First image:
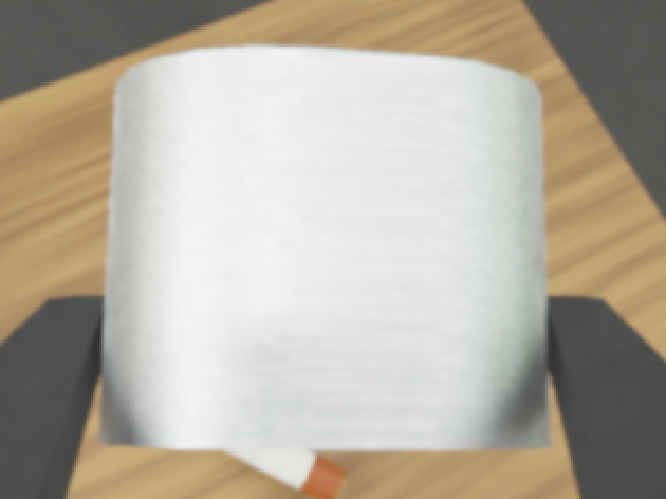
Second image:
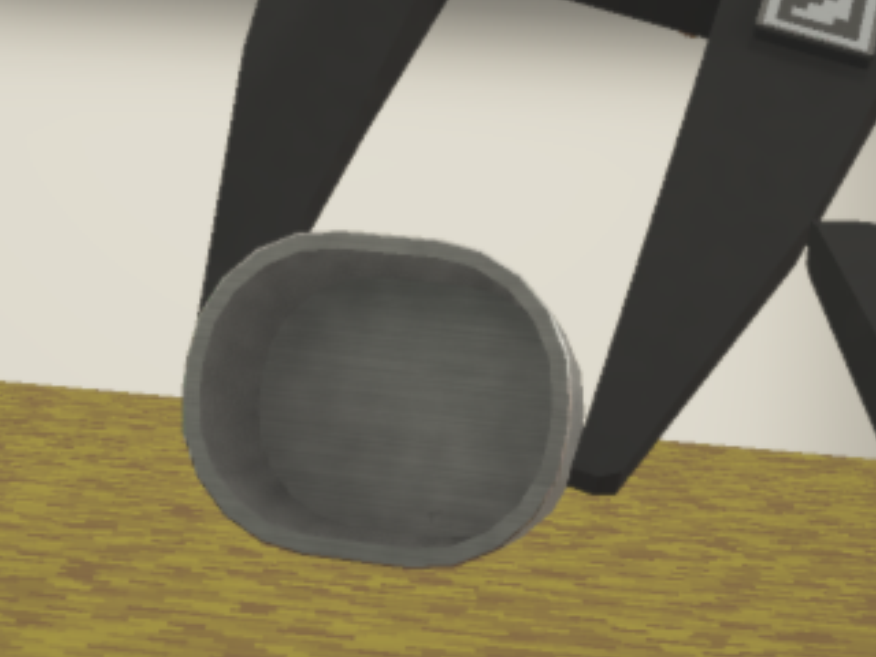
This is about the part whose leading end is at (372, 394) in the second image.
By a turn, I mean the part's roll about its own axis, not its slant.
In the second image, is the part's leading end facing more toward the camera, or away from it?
Toward
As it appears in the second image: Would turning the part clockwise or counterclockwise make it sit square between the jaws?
Clockwise
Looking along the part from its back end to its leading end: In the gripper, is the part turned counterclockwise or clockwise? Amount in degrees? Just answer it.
13° clockwise
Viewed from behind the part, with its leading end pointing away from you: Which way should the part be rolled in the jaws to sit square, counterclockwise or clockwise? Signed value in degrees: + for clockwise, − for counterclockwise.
-13
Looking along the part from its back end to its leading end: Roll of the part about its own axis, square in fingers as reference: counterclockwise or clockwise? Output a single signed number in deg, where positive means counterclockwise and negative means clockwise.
-13
